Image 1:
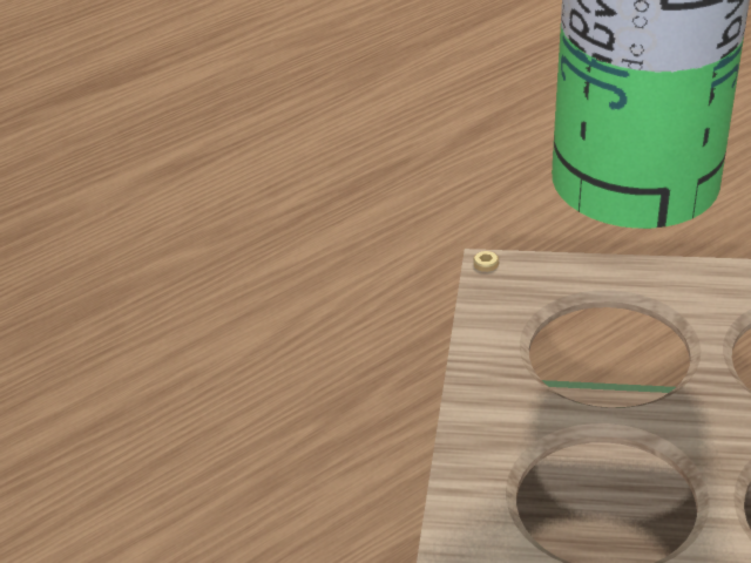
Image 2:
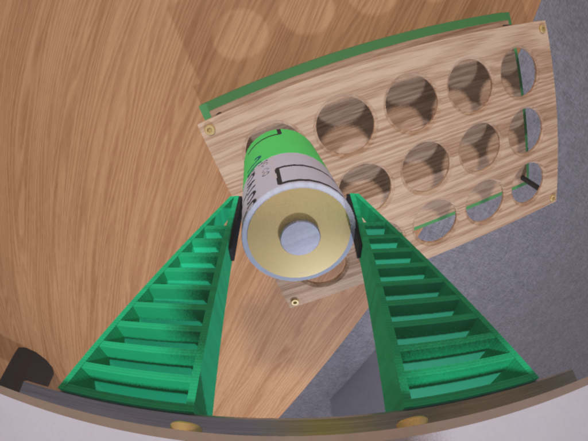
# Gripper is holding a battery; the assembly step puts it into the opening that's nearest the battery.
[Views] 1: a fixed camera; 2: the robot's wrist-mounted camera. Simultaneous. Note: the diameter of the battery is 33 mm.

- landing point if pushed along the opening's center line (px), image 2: [277, 141]
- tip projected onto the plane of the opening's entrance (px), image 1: [625, 330]

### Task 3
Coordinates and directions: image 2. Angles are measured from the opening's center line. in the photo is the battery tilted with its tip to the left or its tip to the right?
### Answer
left
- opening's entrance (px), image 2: [275, 152]
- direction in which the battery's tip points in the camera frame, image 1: [0.03, 0.76, 0.64]

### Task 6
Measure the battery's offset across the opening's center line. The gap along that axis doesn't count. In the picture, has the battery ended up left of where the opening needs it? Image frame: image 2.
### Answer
No

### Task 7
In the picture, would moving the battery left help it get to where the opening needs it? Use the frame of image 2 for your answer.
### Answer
Yes

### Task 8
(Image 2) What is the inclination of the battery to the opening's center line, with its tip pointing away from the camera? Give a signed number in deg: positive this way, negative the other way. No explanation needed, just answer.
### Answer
-1
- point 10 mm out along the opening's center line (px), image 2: [276, 158]

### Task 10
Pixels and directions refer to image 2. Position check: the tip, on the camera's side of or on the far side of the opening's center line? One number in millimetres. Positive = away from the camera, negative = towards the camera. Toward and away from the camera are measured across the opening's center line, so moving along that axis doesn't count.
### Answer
-6.2

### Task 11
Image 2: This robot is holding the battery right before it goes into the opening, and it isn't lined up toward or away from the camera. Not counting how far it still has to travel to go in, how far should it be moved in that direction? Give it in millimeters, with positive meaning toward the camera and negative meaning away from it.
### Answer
-6.2 mm
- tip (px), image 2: [281, 164]
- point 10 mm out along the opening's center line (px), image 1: [611, 310]
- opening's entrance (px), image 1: [609, 346]
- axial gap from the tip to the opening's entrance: 39.4 mm
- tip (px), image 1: [635, 178]
